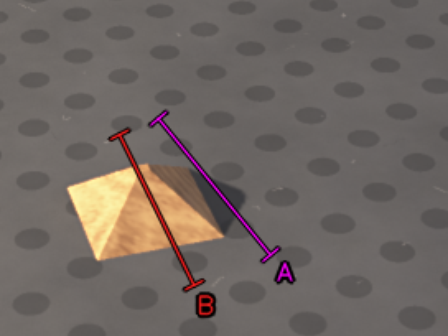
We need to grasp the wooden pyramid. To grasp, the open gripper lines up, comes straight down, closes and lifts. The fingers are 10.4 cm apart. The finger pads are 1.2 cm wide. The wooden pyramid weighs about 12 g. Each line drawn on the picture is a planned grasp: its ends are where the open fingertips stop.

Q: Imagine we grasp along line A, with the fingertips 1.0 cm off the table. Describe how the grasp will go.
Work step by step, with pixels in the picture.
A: Open fingertips: (158, 118) and (270, 254)
Way in: clear.
Between the pads: nothing. They close 0.4 cm short of it.
Answer: The fingers miss it, and close on air.
